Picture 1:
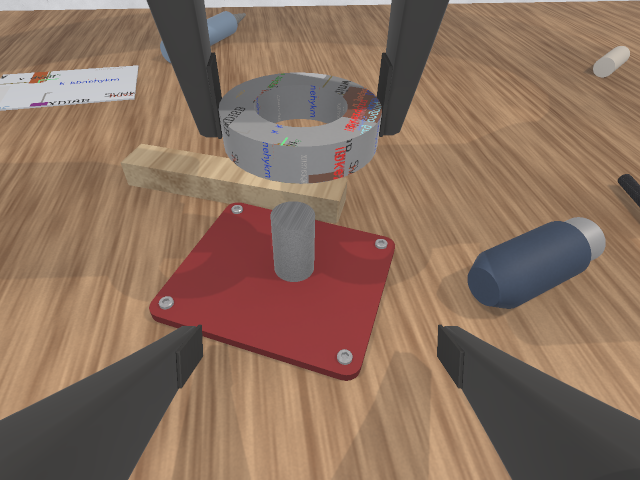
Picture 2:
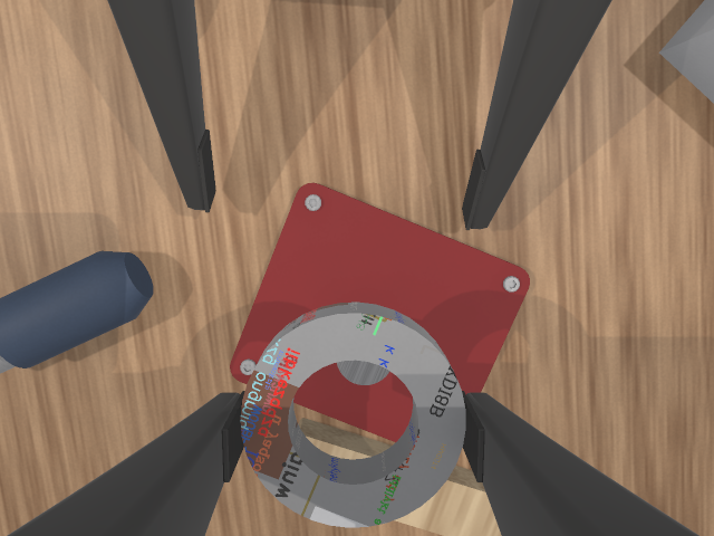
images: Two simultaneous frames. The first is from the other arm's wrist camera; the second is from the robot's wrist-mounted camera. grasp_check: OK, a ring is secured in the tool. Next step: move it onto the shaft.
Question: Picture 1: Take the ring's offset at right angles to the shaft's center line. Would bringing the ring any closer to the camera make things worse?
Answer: No
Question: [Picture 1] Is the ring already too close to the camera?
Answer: No
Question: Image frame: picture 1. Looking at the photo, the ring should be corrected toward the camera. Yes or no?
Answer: Yes
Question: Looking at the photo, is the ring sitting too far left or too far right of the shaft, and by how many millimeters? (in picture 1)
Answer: Too far right, 3 mm
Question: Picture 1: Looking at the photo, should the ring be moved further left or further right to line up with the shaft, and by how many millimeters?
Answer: Further left, 3 mm
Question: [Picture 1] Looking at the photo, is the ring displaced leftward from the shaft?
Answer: No
